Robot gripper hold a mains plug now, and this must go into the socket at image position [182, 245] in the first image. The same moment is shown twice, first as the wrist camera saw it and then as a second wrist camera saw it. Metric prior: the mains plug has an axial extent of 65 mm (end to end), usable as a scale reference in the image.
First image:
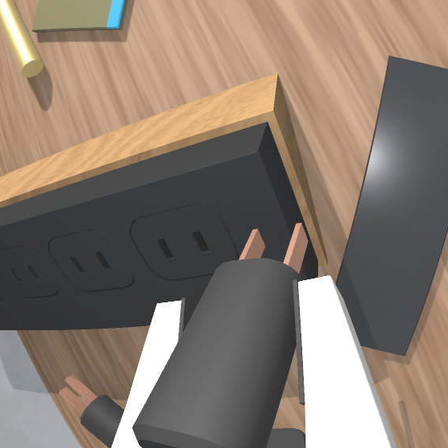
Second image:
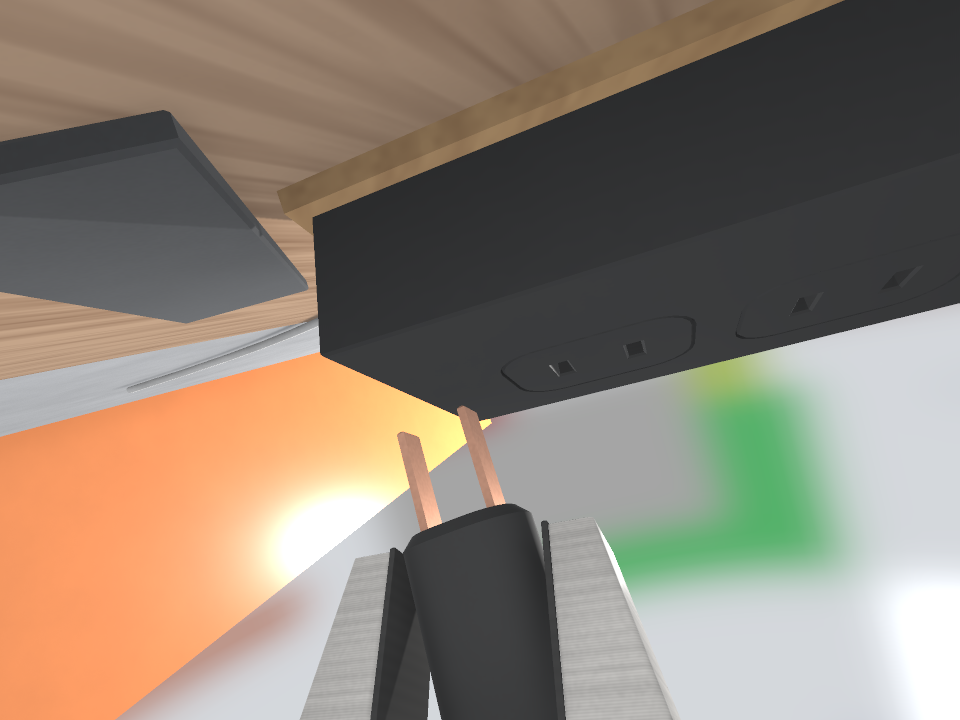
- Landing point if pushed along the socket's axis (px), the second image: (434, 402)
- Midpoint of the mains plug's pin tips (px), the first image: (280, 234)
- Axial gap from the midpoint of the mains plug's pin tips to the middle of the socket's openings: 3.9 mm

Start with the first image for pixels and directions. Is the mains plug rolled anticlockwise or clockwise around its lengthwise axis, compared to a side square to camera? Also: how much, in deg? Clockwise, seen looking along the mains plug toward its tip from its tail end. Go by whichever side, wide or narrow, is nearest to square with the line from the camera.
34 deg anticlockwise
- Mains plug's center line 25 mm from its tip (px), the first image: (255, 301)

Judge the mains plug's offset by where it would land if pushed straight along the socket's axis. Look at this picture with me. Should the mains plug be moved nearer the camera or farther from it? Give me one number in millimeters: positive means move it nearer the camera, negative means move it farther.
-18.4 mm

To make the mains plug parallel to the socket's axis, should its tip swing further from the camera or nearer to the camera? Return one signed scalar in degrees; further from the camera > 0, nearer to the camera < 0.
6

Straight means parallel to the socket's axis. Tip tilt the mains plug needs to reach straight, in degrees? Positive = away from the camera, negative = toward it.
+6°
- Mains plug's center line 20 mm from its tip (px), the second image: (466, 527)

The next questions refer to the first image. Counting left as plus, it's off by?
-25.8 mm

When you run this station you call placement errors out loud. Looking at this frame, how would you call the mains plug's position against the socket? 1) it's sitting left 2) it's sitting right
2
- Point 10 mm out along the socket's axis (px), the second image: (612, 414)
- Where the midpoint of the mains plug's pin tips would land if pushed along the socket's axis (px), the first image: (281, 226)

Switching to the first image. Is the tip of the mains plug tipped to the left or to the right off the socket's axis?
Right

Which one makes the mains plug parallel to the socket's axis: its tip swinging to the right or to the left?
Left
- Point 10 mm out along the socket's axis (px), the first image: (172, 266)
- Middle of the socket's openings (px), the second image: (598, 359)
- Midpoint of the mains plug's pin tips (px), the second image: (436, 421)

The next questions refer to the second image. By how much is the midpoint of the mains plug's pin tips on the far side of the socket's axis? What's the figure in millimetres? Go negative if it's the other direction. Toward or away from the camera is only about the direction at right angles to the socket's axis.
7.1

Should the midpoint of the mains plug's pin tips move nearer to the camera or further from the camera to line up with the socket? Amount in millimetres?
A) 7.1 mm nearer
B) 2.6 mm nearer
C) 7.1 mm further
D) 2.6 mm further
A

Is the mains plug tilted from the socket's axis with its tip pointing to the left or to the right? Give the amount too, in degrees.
8 deg left
